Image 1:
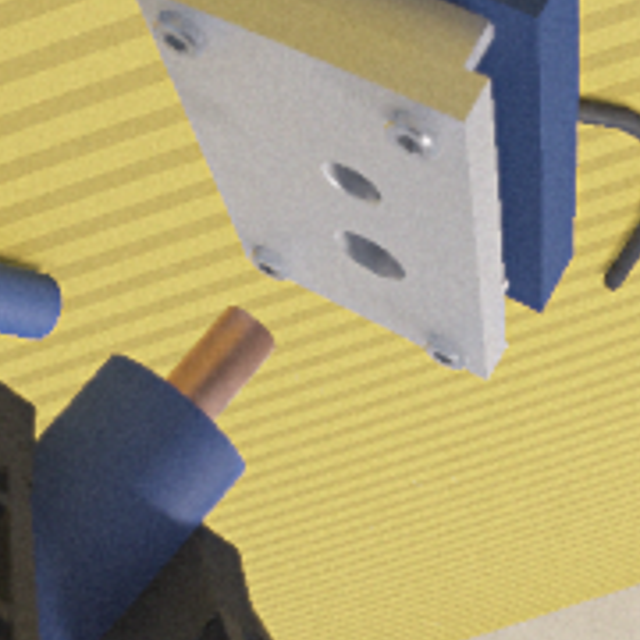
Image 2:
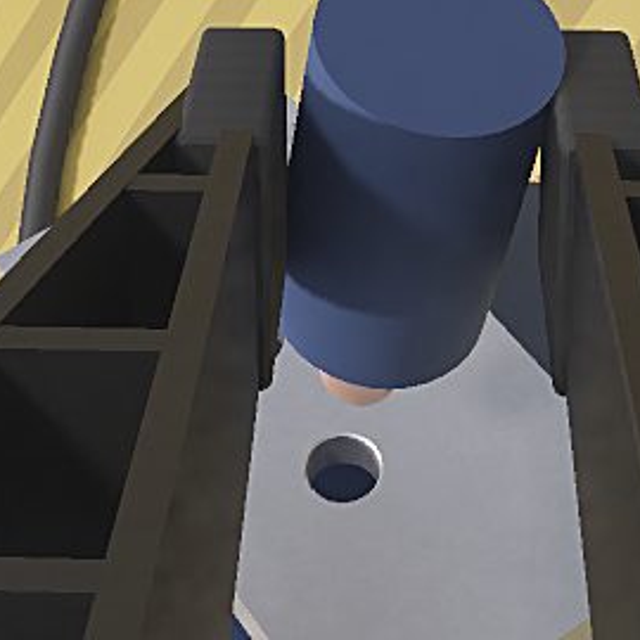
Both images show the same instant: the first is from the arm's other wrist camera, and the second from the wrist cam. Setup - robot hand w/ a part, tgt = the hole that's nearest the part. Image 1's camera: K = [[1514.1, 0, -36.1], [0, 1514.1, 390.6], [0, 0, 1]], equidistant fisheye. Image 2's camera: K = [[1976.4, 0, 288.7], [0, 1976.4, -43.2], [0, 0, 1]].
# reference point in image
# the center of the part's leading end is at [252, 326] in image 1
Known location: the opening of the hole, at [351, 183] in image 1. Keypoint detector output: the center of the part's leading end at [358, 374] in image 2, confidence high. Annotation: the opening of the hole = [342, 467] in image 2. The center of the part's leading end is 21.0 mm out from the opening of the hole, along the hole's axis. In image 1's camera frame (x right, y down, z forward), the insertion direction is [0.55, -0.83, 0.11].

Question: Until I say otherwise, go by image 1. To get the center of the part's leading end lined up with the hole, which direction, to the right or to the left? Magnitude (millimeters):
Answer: Right, 1.0 mm

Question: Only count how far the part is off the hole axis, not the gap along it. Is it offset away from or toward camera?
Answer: Toward

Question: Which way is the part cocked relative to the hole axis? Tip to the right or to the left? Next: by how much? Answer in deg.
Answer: Right, 7.9 deg

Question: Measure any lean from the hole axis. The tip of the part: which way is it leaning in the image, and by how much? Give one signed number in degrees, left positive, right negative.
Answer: -7.9°

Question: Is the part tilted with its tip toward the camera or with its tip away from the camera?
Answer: It's tilted 2.9° with its tip away from the camera.

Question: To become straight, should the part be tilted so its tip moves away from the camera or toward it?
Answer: It should be tilted so its tip moves toward the camera.
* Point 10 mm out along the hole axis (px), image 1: [307, 255]
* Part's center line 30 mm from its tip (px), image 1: [66, 540]
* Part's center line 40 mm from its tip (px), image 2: [428, 83]
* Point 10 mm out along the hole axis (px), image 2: [340, 412]
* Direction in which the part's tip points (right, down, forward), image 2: [-0.11, 0.69, 0.71]
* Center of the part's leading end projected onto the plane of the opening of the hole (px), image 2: [361, 495]
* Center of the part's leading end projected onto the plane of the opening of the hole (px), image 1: [350, 169]

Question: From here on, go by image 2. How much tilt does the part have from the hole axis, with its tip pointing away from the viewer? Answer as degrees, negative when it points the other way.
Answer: 0.9
